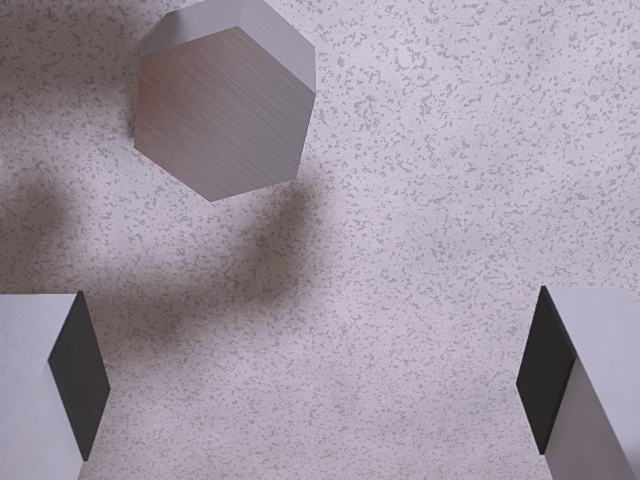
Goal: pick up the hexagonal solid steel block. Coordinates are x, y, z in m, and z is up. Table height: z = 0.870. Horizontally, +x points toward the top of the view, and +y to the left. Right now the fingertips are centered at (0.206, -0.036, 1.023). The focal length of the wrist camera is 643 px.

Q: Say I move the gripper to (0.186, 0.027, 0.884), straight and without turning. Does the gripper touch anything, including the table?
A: Yes.
